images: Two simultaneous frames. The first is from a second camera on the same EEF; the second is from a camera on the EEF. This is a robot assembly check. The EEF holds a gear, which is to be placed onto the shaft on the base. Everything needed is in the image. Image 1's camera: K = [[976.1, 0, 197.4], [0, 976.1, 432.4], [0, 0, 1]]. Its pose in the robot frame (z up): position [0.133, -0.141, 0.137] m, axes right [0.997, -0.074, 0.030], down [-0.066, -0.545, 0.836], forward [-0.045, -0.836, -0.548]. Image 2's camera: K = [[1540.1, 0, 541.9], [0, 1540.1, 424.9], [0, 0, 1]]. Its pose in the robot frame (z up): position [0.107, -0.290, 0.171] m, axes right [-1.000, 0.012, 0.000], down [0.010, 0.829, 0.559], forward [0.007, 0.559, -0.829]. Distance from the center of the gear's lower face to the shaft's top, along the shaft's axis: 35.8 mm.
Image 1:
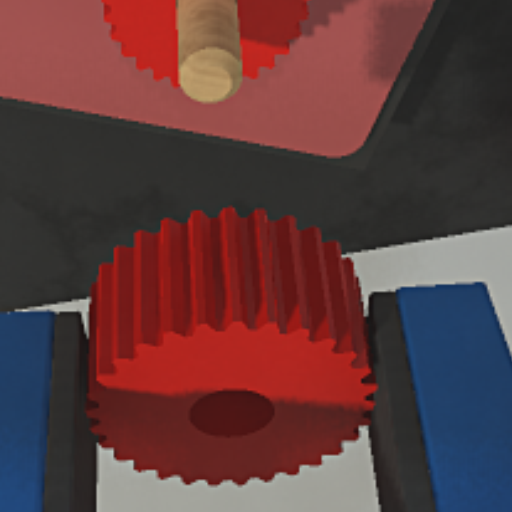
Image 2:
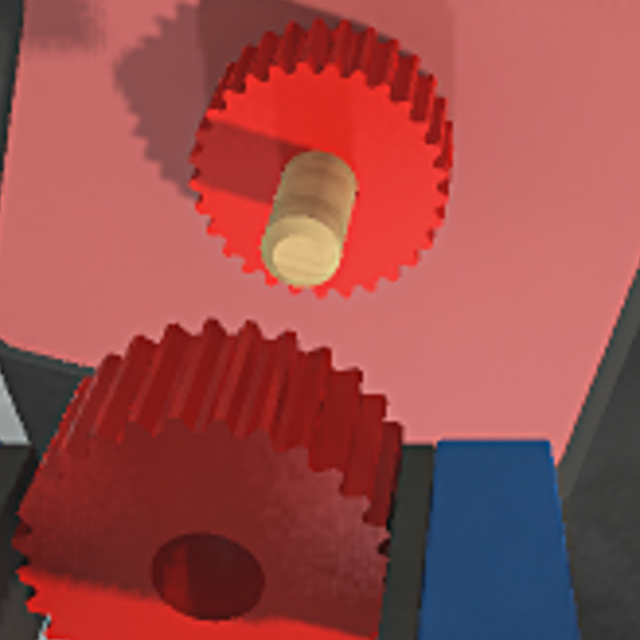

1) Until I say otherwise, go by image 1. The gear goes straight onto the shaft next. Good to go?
Yes. It's lined up and straight, so push it straight on.
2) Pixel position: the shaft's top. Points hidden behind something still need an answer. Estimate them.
(211, 83)
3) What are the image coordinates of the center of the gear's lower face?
(224, 306)
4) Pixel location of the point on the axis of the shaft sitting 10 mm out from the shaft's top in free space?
(214, 138)
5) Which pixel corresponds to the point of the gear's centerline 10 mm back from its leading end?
(229, 385)
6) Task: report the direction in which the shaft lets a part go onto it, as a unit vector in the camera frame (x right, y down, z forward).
[-0.03, -0.84, 0.55]
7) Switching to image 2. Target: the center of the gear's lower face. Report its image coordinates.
(239, 471)
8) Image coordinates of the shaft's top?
(298, 258)
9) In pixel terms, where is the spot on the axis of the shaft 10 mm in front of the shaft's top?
(284, 309)
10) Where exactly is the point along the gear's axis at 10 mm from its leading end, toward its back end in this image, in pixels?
(216, 549)
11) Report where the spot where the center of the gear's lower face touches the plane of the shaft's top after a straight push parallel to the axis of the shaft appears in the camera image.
(298, 258)
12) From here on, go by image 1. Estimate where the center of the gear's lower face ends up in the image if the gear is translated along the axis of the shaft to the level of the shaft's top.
(211, 83)
